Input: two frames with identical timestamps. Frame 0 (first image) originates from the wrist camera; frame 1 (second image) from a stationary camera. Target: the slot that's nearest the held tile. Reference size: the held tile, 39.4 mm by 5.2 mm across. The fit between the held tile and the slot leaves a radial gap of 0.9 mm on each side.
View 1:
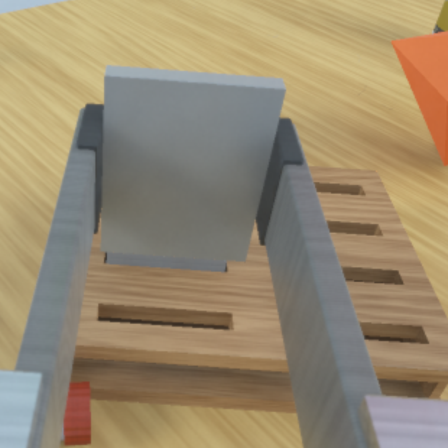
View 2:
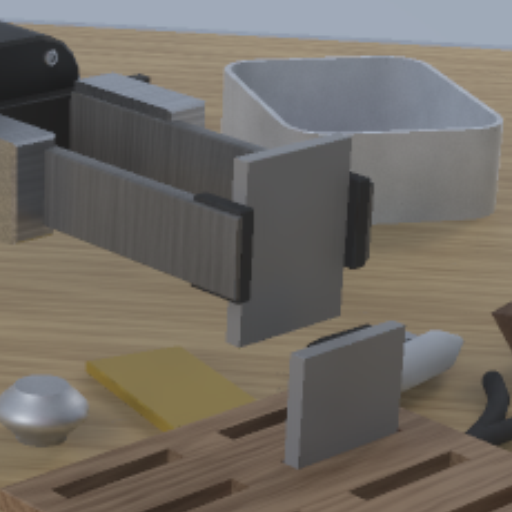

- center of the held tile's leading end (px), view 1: x=173, y=250
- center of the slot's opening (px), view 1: x=165, y=316
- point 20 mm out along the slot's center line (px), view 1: x=171, y=269
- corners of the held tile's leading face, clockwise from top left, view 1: x=102, y=239, x=243, y=249, x=245, y=262, x=100, y=252
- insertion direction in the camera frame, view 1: [-0.06, 0.77, 0.63]
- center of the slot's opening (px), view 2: x=277, y=417
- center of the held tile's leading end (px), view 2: x=284, y=329
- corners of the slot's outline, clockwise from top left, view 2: x=215, y=431, x=319, y=395, x=337, y=403, x=233, y=440
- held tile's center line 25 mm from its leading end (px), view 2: x=288, y=242
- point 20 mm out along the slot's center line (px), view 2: x=281, y=350
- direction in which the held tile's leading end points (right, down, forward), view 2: [-0.03, 0.92, 0.39]
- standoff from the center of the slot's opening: 26.4 mm
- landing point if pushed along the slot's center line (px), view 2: x=279, y=417
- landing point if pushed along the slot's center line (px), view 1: x=164, y=315
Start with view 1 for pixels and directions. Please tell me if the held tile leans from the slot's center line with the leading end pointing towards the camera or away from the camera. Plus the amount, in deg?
0°
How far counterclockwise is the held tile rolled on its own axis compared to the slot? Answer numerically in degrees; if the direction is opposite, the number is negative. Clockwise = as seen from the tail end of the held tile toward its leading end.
0
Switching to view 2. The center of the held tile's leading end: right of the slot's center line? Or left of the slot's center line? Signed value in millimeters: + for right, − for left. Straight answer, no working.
+0.5
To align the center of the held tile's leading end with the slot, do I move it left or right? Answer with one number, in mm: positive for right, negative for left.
-0.5
